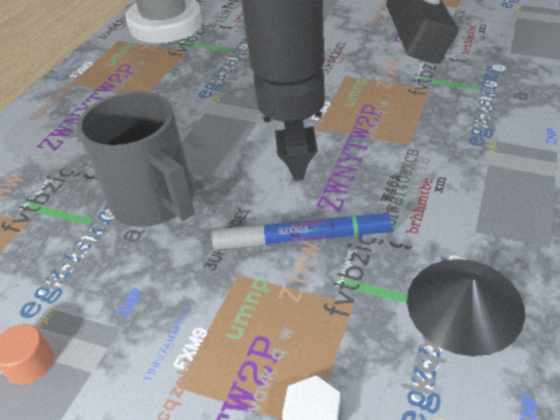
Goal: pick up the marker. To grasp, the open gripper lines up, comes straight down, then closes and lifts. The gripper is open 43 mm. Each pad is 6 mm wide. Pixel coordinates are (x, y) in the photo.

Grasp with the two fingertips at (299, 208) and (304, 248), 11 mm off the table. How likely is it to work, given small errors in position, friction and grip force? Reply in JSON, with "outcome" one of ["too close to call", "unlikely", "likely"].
{"outcome": "too close to call"}
